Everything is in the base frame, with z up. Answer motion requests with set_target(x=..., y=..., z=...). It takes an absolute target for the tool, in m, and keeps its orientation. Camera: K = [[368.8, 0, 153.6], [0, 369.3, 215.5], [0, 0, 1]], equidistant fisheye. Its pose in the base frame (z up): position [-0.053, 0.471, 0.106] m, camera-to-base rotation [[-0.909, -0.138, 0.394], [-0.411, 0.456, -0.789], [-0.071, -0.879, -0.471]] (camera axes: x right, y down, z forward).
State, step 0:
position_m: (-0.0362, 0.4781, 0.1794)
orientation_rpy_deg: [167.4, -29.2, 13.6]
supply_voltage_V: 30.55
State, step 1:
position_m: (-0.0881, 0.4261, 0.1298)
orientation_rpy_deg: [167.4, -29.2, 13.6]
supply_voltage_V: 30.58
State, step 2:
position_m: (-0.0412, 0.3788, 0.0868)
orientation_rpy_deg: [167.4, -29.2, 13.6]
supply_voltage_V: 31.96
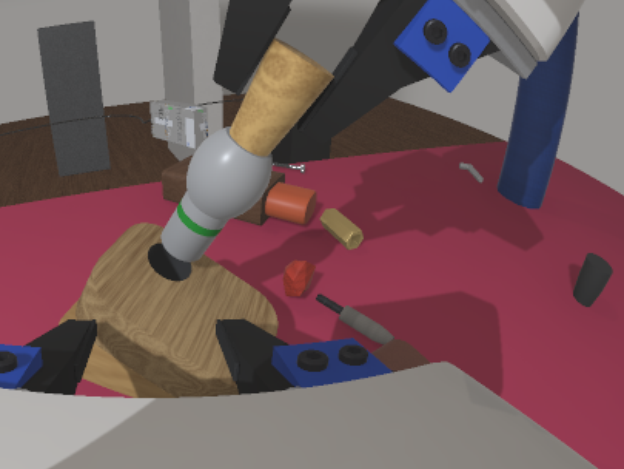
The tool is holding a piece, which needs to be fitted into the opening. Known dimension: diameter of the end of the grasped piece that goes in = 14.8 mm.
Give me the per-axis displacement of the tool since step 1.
(0.0469, -0.0473, -0.0430)
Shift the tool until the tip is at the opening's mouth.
set_target(x=-0.0390, y=0.3835, z=0.0829)
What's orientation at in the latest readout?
[167.4, -29.2, 13.6]
